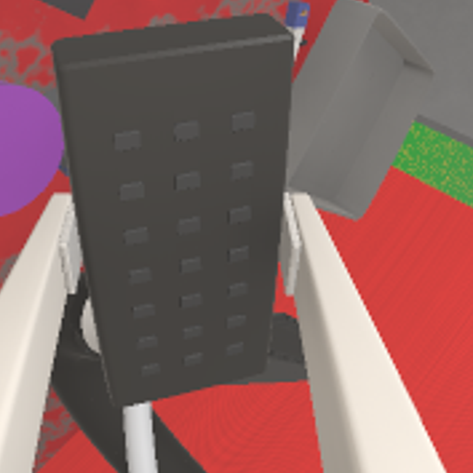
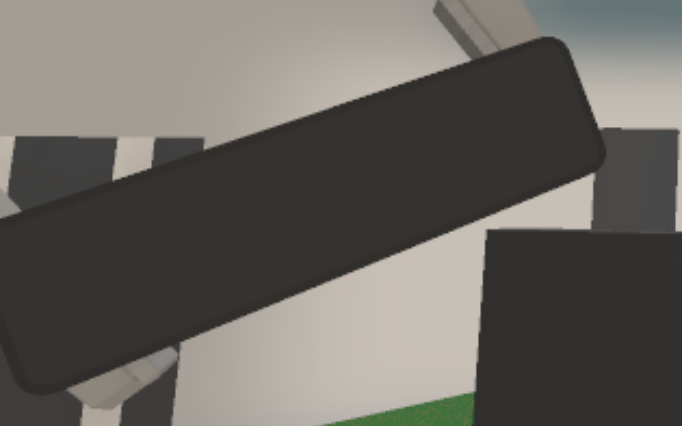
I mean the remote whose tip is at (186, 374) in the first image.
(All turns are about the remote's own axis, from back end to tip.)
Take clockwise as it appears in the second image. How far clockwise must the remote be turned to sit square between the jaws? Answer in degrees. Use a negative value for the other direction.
-16.6
